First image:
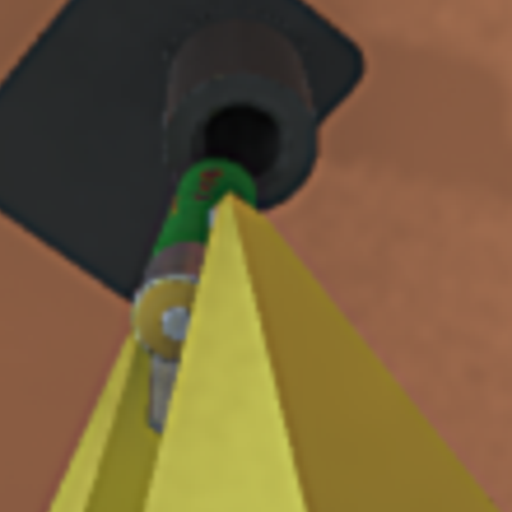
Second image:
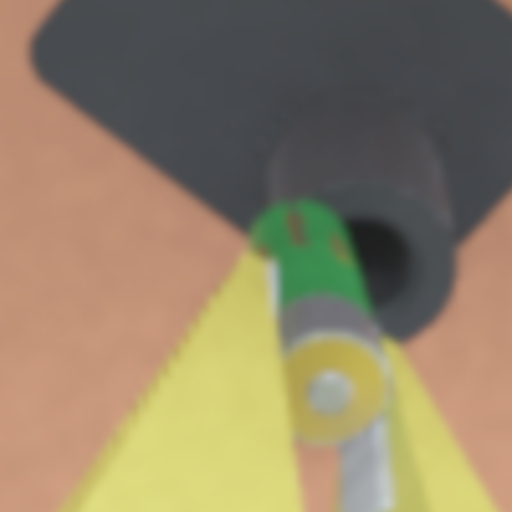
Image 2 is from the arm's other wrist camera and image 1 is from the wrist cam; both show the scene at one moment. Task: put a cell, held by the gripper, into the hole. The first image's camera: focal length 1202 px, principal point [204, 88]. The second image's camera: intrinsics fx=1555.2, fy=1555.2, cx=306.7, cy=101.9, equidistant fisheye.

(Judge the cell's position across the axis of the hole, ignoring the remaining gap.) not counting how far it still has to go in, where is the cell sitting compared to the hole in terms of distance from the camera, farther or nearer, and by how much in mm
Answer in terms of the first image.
farther, 9.1 mm
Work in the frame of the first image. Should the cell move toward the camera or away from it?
toward
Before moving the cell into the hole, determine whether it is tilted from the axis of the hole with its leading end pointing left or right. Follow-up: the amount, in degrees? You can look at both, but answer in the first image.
right, 7°
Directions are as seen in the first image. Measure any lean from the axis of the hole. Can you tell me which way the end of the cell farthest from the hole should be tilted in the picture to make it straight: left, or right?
Right
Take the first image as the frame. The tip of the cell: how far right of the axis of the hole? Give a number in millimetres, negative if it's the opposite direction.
-4.7
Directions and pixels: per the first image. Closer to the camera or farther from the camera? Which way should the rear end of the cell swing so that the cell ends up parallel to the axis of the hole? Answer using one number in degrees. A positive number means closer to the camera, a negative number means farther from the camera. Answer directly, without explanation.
-5
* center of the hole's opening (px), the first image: [241, 146]
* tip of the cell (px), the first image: [217, 195]
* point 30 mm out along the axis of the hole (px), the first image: [246, 222]
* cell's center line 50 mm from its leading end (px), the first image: [179, 321]
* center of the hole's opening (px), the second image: [361, 271]
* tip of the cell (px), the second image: [297, 247]
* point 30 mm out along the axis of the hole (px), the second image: [368, 377]
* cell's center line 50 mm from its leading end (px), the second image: [329, 391]
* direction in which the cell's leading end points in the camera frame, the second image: [-0.08, -0.24, 0.97]
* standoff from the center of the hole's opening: 1.1 mm
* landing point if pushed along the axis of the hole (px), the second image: [297, 243]
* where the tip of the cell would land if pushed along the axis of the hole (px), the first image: [217, 193]
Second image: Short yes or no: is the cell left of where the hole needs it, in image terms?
Yes
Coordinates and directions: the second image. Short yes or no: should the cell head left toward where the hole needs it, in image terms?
No
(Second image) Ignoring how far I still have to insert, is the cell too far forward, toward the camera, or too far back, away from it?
It's too far forward.
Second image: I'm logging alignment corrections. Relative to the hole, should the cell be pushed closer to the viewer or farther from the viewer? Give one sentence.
It should be pushed farther from the viewer.
